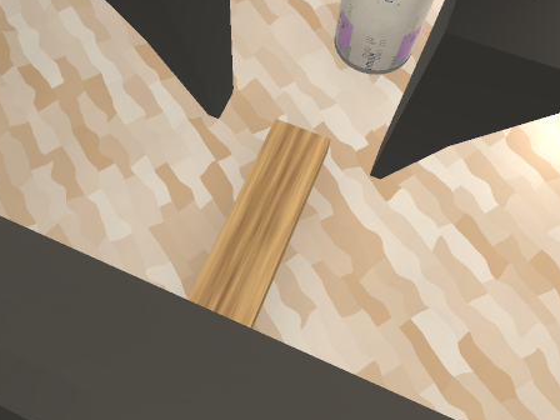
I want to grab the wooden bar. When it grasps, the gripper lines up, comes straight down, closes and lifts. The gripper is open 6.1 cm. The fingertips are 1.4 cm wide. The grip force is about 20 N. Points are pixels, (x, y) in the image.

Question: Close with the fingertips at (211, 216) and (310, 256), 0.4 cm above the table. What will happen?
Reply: It's held firmly, and lifts cleanly.
